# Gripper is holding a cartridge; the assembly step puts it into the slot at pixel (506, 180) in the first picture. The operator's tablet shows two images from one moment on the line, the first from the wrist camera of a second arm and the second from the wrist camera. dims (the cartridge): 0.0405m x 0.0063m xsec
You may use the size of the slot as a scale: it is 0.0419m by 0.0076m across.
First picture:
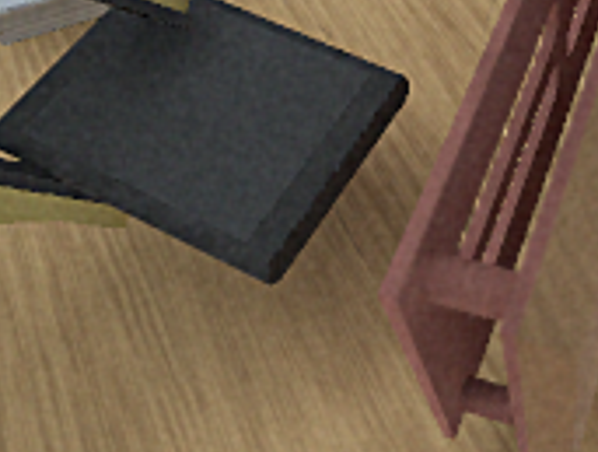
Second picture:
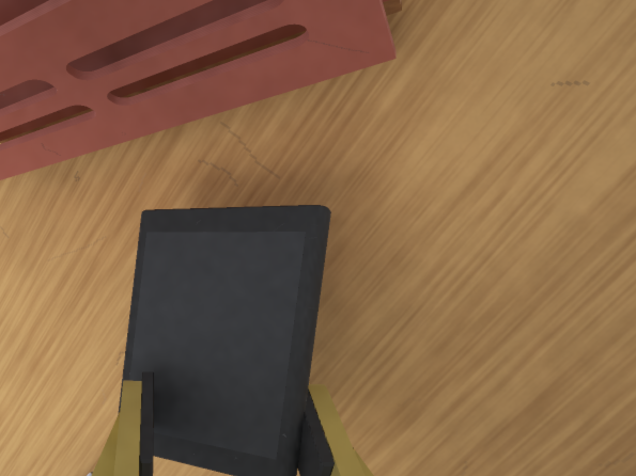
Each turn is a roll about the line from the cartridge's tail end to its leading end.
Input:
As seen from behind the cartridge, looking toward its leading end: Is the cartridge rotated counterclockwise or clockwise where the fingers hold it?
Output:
counterclockwise
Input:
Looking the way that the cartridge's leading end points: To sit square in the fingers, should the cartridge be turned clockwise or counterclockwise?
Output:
clockwise
